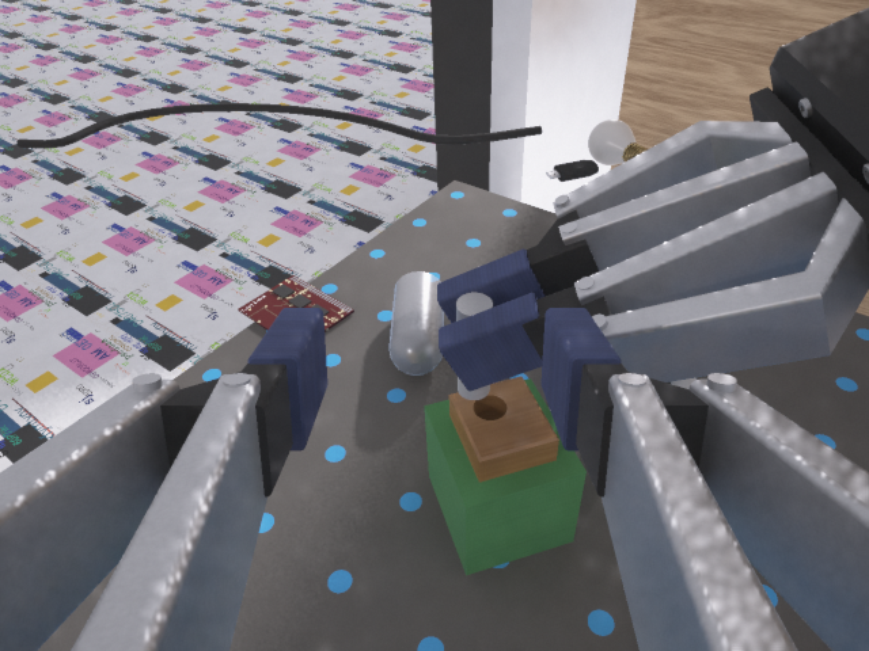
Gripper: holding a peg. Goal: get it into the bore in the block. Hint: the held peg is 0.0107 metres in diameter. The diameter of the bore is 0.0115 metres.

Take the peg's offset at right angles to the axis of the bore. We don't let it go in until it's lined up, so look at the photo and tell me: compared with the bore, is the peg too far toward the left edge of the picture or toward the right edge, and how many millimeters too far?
Toward the left edge, 5.6 mm

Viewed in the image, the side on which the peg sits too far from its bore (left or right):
Left

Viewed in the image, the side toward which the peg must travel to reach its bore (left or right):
Right
